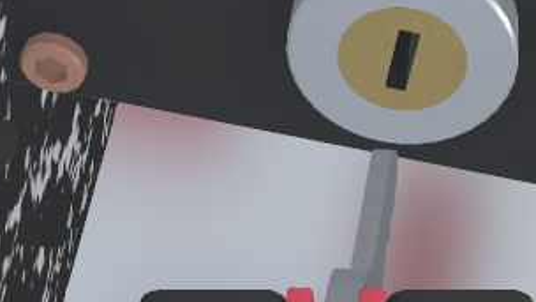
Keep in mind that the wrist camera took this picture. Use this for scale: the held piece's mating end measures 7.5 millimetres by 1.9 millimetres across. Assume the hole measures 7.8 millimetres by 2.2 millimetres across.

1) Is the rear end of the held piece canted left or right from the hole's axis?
Left
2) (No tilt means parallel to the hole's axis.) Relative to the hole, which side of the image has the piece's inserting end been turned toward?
Right
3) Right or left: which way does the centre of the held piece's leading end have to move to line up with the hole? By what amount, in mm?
0 mm
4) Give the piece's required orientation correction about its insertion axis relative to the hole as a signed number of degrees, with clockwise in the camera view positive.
14°
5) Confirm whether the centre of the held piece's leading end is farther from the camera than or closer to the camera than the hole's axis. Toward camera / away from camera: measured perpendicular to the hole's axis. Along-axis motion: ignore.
Farther
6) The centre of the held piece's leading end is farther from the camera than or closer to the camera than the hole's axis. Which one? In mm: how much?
3 mm farther
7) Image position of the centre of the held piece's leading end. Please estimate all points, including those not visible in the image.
(387, 157)
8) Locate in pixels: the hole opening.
(402, 60)
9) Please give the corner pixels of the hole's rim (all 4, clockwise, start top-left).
(399, 29), (420, 33), (405, 91), (384, 86)
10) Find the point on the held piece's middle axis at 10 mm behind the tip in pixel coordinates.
(375, 229)
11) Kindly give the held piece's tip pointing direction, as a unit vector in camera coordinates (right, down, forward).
[0.07, -0.74, 0.67]
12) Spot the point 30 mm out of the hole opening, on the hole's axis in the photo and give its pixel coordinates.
(381, 276)
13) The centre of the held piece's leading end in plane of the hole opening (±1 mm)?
No
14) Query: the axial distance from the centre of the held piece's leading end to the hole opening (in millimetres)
12
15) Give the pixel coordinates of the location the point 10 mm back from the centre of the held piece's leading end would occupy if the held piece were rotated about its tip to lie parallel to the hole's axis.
(380, 230)
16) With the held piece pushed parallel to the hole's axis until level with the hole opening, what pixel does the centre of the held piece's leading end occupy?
(395, 82)
